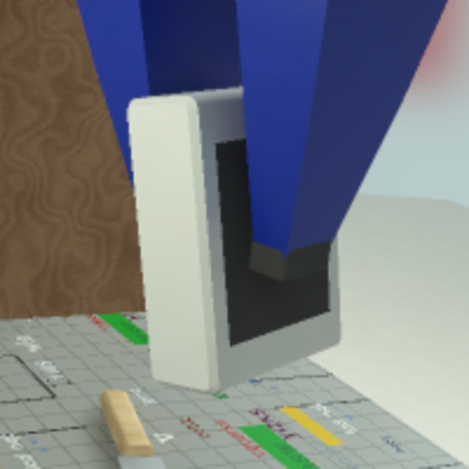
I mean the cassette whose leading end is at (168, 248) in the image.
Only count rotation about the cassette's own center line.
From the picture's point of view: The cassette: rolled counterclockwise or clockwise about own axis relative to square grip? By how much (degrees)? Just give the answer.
12° counterclockwise
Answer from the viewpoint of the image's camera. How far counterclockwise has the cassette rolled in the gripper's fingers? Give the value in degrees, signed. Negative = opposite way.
12
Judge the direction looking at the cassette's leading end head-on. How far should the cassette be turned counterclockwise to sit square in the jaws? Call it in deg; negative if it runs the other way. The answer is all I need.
-12
